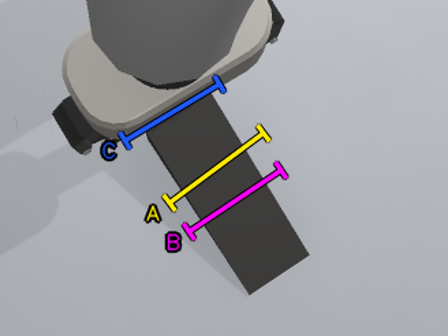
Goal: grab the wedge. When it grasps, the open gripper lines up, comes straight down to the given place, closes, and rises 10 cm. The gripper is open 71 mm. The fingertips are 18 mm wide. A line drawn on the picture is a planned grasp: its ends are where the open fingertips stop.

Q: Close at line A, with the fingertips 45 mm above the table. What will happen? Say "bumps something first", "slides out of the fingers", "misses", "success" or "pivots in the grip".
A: misses
